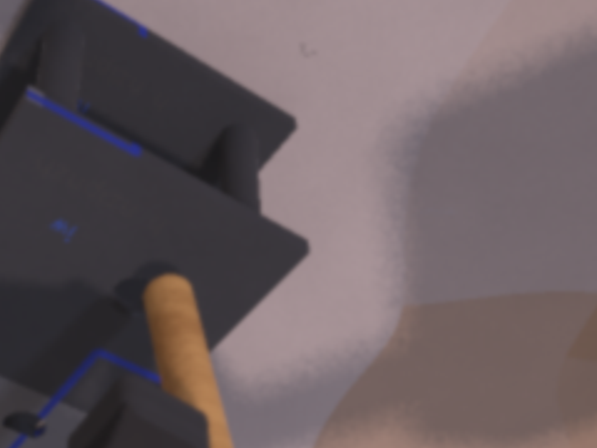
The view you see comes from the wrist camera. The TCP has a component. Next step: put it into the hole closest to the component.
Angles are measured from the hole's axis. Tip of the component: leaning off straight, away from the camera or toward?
Away
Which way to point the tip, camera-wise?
Toward the camera.
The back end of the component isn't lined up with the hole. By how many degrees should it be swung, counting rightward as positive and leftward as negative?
-9°
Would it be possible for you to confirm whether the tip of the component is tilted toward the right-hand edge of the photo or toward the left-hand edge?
It is tilted toward the left-hand edge.
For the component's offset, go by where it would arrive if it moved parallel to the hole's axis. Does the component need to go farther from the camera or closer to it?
Farther from the camera, by 5.9 mm.
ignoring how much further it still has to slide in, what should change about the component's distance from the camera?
make it farther
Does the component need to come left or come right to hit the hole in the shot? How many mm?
Left, 3.9 mm
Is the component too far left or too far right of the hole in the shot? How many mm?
Right, 3.9 mm
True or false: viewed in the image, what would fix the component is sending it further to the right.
False
